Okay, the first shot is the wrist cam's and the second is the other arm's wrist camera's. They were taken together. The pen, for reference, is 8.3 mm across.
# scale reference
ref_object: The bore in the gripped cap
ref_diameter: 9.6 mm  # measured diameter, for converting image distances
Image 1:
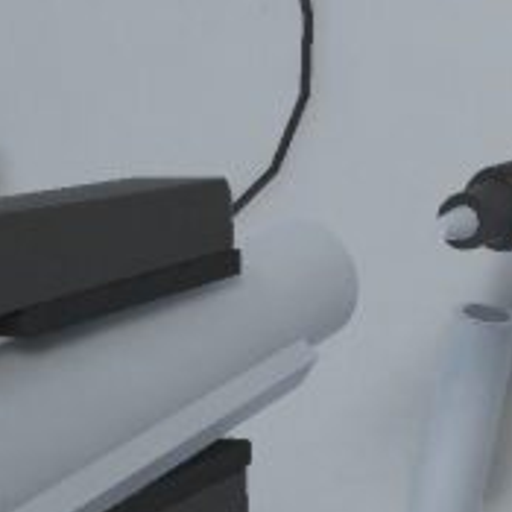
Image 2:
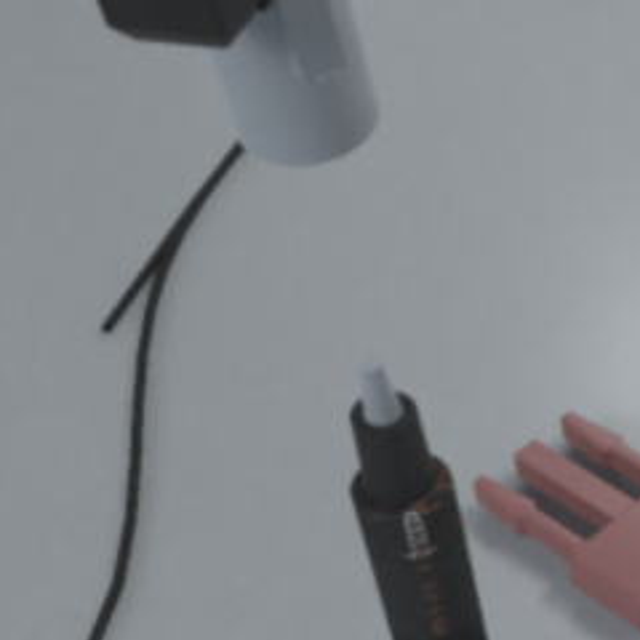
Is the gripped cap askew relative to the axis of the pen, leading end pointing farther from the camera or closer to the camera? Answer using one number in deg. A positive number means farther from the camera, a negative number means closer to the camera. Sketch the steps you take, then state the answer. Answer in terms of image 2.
If it were straight, the gripped cap would be seen about 59° from end-on
It's seen about 54° from end-on
Its back end leans 59 - 54 = 5° closer to the camera, so its leading end points farther from the camera
So: 5

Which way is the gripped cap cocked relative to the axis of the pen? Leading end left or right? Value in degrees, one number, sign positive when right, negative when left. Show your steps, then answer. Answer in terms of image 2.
Leading end at (309, 120)
10 mm back along its center line: (278, 24)
If it were straight, that would be at (283, 18)
The difference has a component of 6.4 px left
At about 11.54 px/mm, that's 6.4 / 11.54 = 0.6 mm
Its back end leans asin(0.6 / 10) = 3° that way, so its leading end points right
So: 3

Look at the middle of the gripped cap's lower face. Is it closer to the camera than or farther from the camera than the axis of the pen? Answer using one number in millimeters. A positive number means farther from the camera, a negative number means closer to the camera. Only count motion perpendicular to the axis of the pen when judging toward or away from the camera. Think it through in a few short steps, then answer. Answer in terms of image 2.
Image 2: leading end at (309, 120), pen at (371, 363)
Image 1: leading end at (303, 278), pen at (437, 231)
Let g be the gap along the axis, d the offset away from image 2's camera, and s the offset to the right in image 2
s ≈ 0.0 mm
In image 2 it looks 22.4 mm out along the axis: 0.78 g + 0.62 d = 22.4
In image 1 it looks 0.0 mm across the axis (down is positive): -0.97 d - 0.23 s = 0.0
Solving: g = 28.7 mm, d = 0.0 mm
So: 0.0

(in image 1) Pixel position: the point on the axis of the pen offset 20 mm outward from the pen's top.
(348, 262)

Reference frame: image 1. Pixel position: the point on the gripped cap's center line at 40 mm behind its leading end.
(5, 435)

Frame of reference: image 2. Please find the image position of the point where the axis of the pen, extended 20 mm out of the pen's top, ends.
(329, 200)

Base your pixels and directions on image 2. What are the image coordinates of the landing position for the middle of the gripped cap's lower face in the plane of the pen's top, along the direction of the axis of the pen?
(370, 363)

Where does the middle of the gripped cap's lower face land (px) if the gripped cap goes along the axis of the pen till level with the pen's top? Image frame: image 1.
(437, 231)
